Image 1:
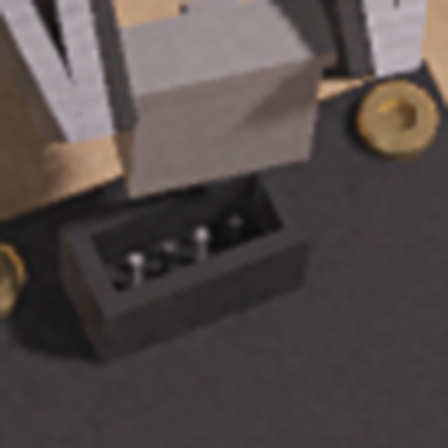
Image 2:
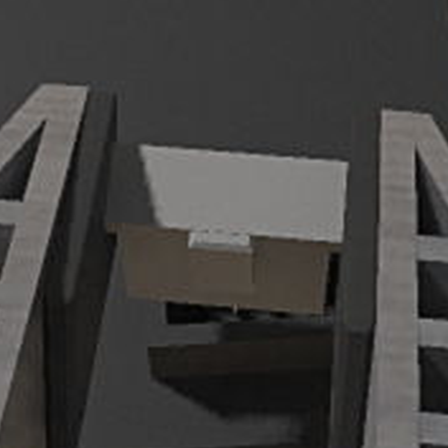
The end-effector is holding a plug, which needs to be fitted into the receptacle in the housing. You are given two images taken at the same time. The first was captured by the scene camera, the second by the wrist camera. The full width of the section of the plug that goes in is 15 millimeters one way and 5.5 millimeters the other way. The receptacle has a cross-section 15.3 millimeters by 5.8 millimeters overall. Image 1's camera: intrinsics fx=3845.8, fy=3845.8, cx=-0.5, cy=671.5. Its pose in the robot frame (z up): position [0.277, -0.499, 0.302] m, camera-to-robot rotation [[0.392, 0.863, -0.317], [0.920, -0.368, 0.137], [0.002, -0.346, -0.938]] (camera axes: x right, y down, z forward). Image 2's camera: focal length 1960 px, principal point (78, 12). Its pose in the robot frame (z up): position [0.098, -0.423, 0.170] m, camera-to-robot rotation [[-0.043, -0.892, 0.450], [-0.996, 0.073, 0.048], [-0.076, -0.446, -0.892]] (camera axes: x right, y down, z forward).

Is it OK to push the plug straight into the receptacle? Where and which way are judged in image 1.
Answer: Not yet. Twist the plug 9° anticlockwise, as seen from its back end. Move the plug 1.2 mm to the left and 2.9 mm nearer to the camera. Then slide it straight in.
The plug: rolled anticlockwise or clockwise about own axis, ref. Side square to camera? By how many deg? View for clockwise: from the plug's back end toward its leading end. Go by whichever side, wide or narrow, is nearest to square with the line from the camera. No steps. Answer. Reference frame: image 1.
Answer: Anticlockwise, 21°
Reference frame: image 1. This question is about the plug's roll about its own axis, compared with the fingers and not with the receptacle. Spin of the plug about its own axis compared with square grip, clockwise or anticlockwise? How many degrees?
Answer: 0°
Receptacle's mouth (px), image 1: (186, 232)
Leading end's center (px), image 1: (210, 149)
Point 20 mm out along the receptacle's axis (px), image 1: (198, 116)
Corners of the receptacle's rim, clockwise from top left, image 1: (88, 235), (256, 171), (285, 228), (116, 293)
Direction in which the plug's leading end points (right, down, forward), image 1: [0.00, 0.35, 0.94]
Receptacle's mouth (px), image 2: (256, 286)
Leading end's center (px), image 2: (227, 273)
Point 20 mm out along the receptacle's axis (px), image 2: (258, 199)
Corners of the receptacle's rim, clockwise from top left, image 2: (162, 258), (346, 246), (353, 313), (166, 325)
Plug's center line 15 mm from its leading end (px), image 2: (226, 205)
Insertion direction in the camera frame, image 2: [0.08, 0.45, 0.89]
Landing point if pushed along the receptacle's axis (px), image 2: (228, 310)
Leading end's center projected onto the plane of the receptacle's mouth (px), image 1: (204, 202)
